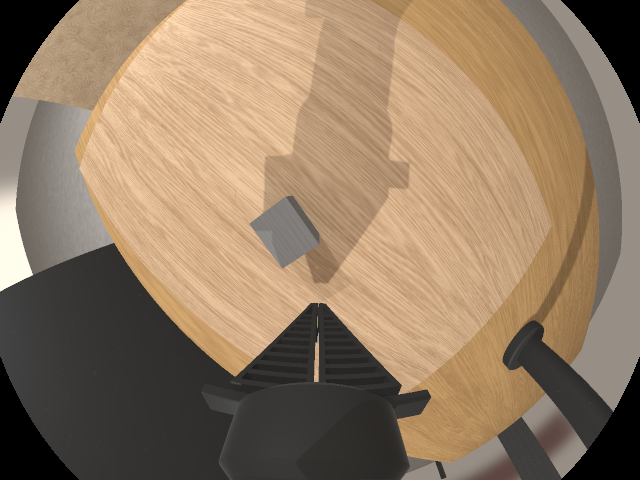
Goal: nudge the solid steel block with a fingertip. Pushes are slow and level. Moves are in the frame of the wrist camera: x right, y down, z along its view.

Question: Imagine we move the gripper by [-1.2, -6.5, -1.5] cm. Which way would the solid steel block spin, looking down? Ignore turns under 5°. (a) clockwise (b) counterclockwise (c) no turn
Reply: b

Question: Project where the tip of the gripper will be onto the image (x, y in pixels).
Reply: [300, 222]

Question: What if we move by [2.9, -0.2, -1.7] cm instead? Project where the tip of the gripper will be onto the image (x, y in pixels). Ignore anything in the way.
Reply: [358, 312]

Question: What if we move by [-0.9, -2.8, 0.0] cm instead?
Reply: [306, 272]

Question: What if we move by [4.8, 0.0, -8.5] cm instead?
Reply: [425, 360]

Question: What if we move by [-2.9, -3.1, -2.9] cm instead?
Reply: [271, 274]
